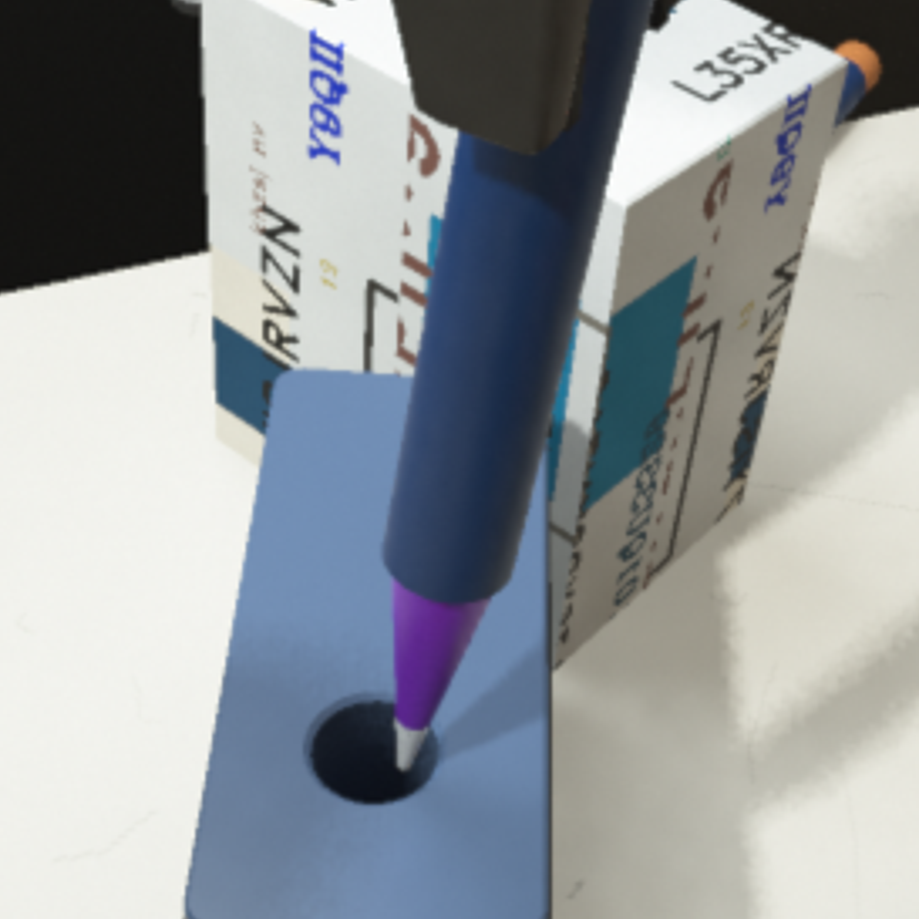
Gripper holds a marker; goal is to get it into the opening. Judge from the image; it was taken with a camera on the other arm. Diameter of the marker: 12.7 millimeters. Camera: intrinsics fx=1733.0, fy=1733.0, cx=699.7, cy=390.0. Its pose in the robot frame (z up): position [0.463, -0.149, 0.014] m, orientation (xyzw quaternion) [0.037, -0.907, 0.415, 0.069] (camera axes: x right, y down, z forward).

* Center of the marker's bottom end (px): (404, 764)
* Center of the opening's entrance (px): (375, 747)
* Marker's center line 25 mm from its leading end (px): (440, 594)
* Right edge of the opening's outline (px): (439, 748)
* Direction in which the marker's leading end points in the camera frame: [-0.24, 0.79, 0.57]
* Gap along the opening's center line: 2 mm
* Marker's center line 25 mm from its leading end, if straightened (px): (415, 607)
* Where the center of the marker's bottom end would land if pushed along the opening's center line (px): (403, 774)
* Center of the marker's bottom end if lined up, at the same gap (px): (376, 737)

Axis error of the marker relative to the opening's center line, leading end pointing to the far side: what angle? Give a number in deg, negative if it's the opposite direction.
-4.3

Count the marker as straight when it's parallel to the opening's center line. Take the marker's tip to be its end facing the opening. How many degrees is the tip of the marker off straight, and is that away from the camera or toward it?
4.3°, toward the camera

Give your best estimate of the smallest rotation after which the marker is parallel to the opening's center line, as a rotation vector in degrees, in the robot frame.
[-5, 5, 0]

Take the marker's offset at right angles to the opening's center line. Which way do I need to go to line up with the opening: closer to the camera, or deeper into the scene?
Deeper into the scene.

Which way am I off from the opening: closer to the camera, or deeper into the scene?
Closer to the camera.

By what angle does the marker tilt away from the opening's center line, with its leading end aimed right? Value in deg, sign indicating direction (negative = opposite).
-5.3

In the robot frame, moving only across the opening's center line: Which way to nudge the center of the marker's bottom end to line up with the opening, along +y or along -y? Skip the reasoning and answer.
-y

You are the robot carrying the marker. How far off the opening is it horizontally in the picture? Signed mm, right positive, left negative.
+3 mm

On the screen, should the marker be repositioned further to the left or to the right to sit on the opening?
It should be repositioned further to the left.
